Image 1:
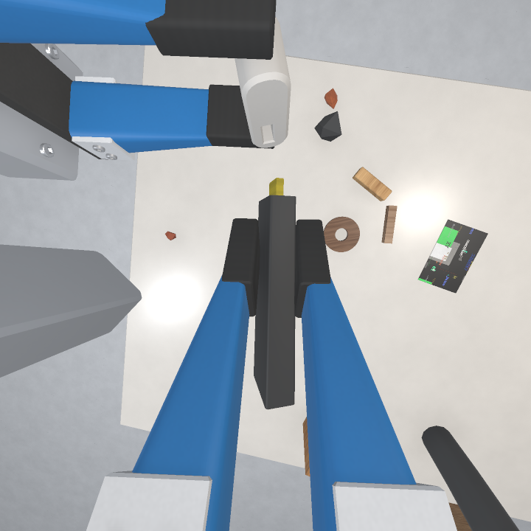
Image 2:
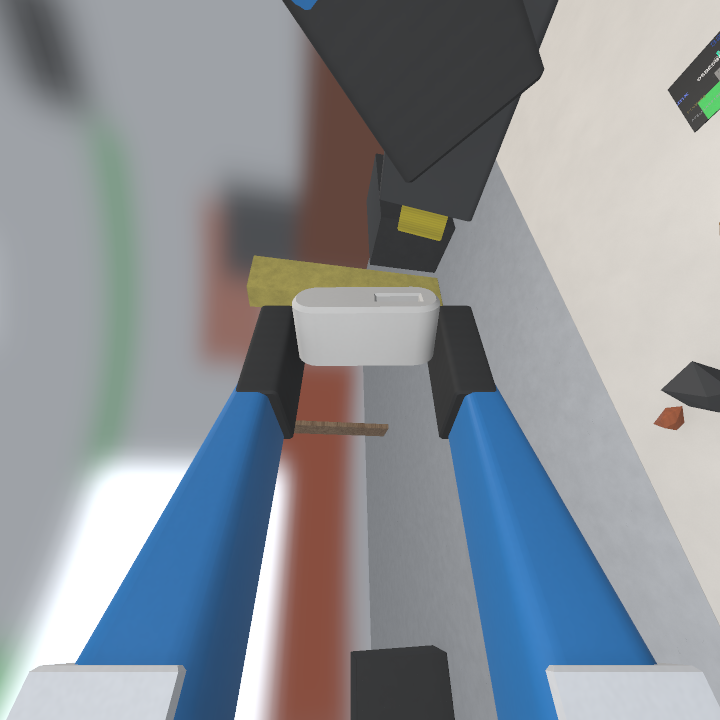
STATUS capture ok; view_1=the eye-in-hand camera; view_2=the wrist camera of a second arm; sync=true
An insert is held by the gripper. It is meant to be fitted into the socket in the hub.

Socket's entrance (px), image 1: (268, 134)
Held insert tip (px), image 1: (276, 180)
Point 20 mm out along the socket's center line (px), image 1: (278, 191)
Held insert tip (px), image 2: (419, 233)
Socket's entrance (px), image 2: (398, 297)
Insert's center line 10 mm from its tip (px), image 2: (432, 183)
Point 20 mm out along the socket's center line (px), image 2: (403, 207)
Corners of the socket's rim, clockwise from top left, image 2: (376, 294), (418, 293), (420, 300), (376, 300)
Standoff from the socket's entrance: 14.9 mm
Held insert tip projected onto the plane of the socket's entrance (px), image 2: (414, 297)
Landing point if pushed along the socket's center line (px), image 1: (268, 140)
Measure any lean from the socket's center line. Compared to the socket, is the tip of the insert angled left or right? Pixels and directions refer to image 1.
Right.
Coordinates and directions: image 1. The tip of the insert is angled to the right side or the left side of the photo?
It is angled to the right side.
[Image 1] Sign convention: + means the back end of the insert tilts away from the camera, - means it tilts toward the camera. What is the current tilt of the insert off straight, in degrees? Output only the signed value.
+7
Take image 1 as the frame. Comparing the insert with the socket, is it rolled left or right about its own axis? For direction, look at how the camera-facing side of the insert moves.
Right
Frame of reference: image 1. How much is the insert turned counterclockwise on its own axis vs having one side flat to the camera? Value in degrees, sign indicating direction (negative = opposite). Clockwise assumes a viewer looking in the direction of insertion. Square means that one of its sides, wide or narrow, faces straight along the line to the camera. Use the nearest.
-16
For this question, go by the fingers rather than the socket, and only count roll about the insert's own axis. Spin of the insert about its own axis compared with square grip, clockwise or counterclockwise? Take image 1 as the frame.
Clockwise
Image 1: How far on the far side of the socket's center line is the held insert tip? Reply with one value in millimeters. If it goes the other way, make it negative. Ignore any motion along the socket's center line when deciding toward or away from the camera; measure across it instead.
+3.8
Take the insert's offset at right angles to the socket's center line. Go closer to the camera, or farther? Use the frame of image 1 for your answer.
Closer.
